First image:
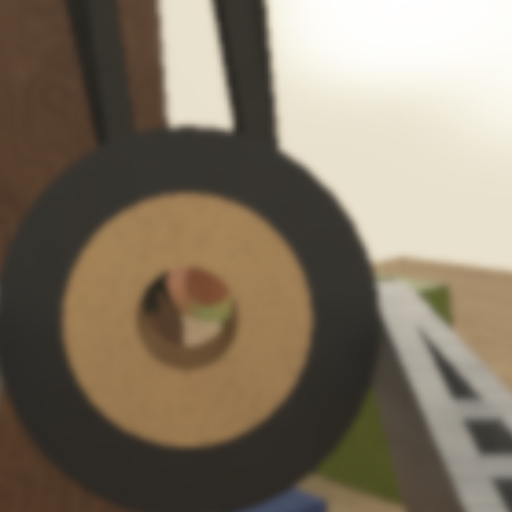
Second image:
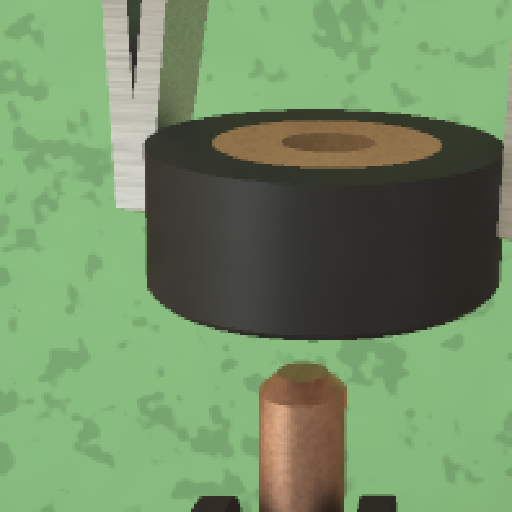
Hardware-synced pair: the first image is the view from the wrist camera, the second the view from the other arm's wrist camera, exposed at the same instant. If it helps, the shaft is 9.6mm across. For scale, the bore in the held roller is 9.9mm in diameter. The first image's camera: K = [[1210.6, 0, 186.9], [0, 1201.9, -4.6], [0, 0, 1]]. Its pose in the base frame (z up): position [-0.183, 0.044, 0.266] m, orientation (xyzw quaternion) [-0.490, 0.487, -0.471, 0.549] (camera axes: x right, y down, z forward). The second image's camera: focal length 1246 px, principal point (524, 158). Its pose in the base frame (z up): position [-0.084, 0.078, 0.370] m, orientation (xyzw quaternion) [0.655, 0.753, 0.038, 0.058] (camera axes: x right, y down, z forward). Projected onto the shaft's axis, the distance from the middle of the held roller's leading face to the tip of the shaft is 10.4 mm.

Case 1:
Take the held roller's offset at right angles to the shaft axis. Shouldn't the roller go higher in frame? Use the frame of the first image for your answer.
Yes
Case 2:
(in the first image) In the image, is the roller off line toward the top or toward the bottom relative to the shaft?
Toward the bottom
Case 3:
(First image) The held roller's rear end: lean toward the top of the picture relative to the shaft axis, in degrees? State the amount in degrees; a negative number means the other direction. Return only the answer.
0
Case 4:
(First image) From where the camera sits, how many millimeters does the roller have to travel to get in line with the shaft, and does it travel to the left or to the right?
2.5 mm, to the right
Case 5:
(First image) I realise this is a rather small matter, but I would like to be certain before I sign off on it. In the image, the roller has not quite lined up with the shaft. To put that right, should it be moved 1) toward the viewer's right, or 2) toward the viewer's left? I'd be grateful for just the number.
1
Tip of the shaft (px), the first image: (208, 282)
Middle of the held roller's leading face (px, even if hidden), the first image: (187, 299)
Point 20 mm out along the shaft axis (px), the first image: (211, 303)
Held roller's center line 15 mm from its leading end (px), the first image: (187, 317)
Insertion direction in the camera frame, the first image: [0.00, 0.13, 0.99]
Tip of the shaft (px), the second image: (302, 371)
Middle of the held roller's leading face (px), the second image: (327, 281)
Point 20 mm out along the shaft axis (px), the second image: (303, 194)
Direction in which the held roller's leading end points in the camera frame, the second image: [-0.04, 0.98, 0.22]
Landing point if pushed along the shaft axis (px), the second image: (326, 371)
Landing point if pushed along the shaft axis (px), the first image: (187, 289)
